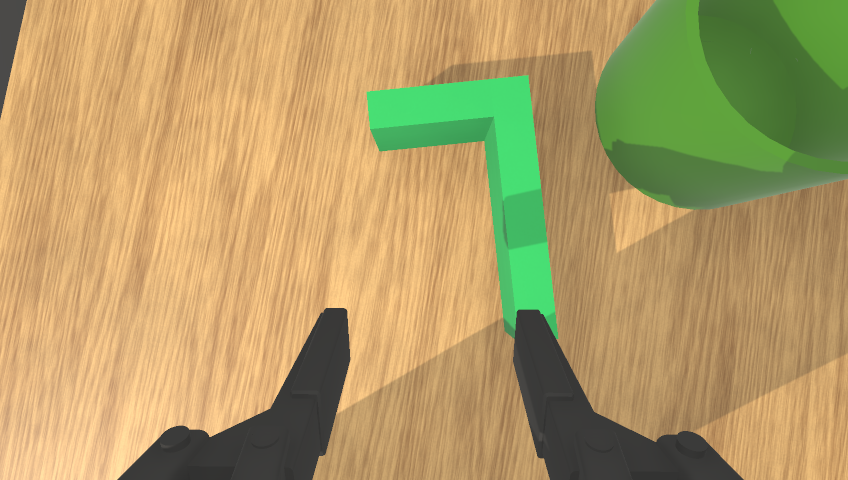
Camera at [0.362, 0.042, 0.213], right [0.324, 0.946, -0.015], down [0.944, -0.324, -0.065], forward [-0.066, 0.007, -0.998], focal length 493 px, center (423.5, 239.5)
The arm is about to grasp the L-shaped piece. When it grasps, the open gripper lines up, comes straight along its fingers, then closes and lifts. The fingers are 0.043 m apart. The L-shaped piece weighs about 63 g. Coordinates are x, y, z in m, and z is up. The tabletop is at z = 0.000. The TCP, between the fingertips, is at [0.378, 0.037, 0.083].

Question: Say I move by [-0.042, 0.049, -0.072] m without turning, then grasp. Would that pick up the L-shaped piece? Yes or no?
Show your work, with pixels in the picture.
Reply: Open fingertips: [458, 175] and [563, 176]
Their height above the table: 0.012 m
Way in: clear.
The fingers overlap it by 0.027 m from their tips.
Width at the pads: 0.016 m
Once gripped, the pads press on it head-on.
Weight: about 63 g
Center of mass: [487, 181]
The pads can hold that.
Answer: Yes

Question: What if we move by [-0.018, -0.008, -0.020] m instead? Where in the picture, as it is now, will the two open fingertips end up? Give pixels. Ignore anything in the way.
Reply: [316, 277] and [458, 277]
